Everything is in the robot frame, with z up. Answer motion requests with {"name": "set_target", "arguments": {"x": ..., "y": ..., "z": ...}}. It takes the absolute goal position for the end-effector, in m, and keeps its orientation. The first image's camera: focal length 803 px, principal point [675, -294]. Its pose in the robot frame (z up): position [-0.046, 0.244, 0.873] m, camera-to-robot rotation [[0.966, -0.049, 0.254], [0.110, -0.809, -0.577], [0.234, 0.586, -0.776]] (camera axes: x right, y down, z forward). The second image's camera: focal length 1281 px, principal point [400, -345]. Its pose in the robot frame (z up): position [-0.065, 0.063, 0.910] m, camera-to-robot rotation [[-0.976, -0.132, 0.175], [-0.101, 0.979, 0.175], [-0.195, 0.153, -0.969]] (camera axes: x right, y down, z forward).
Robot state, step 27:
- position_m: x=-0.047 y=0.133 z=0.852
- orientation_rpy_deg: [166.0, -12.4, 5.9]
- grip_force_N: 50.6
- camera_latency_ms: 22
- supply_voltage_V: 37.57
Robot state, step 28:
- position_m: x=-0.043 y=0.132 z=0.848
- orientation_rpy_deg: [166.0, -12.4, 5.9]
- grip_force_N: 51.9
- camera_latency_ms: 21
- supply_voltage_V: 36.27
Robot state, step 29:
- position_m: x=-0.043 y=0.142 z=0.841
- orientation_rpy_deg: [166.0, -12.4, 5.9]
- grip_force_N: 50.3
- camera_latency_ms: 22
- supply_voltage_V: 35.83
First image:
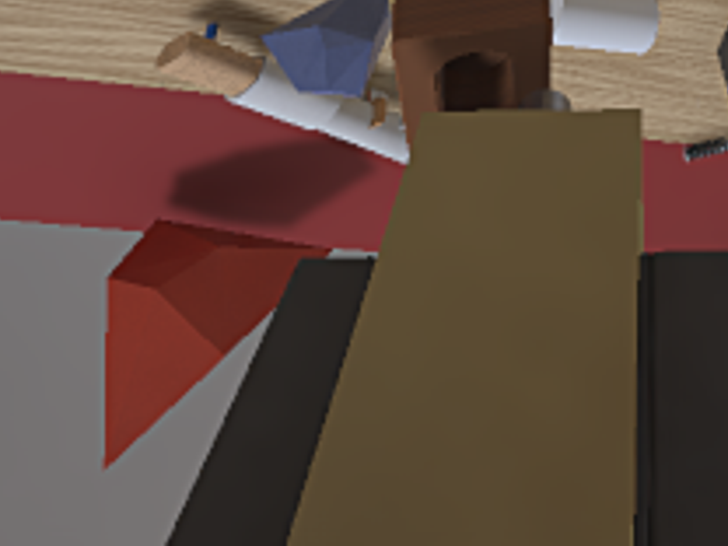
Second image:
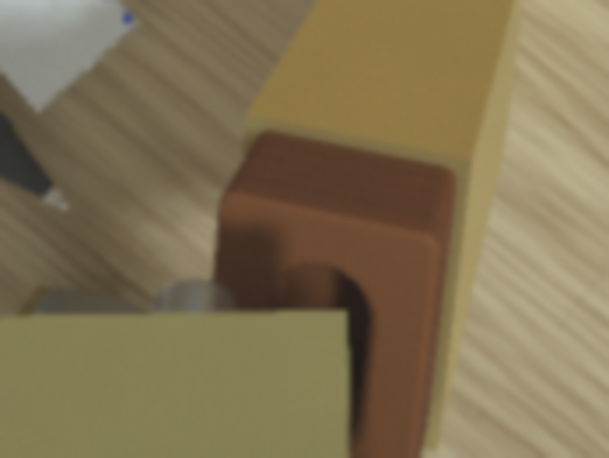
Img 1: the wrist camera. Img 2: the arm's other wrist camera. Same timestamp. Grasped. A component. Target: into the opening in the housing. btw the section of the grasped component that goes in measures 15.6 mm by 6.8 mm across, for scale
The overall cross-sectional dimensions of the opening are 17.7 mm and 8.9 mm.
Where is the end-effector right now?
x=-0.043 y=0.142 z=0.841

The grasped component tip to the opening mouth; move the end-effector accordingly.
{"name": "set_target", "arguments": {"x": -0.052, "y": 0.145, "z": 0.836}}

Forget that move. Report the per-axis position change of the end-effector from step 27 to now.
x=0.004 y=0.009 z=-0.011

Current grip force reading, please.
50.3 N

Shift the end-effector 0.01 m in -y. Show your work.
Now at x=-0.043 y=0.142 z=0.841
Move by x=0.000 y=-0.010 z=0.000
x: -0.043 + 0.000 = -0.043
y: 0.142 - 0.010 = 0.132
z: 0.841 + 0.000 = 0.841
Final answer: {"name": "set_target", "arguments": {"x": -0.043, "y": 0.132, "z": 0.841}}
